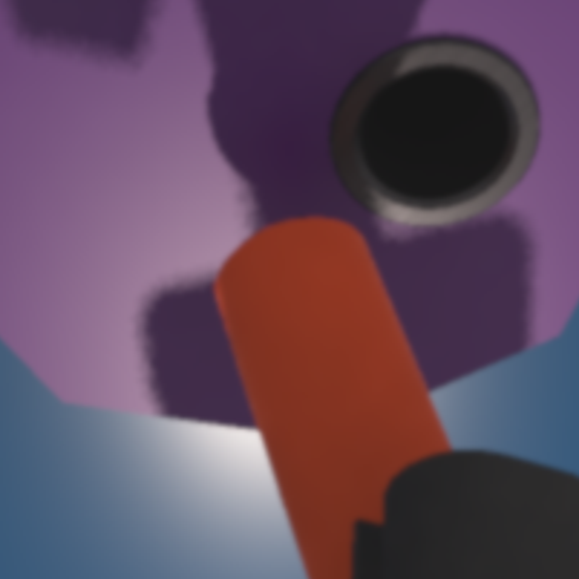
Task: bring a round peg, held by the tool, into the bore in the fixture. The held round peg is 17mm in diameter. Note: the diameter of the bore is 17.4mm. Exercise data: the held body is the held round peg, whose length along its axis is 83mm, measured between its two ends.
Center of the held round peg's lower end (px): (288, 262)
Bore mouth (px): (437, 139)
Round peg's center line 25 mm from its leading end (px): (361, 460)
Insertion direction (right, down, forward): [-0.18, -0.69, 0.70]
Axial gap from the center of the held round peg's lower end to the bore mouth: 10.6 mm
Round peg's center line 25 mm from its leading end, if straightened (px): (303, 425)
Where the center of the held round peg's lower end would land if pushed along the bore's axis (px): (283, 209)
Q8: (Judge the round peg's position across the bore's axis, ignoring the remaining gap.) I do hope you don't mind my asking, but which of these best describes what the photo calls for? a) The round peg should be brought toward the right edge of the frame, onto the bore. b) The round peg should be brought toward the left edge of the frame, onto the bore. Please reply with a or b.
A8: a
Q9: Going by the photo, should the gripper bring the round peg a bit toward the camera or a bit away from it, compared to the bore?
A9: A bit toward the camera, 5.1 mm.
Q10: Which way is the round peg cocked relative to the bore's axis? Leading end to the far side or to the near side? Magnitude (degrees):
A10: Near side, 19°
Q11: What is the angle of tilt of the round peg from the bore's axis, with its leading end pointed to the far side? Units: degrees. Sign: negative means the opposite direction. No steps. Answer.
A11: -19
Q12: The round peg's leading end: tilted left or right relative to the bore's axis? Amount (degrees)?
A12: Left, 9°
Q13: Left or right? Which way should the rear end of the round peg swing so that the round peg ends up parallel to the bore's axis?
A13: Left
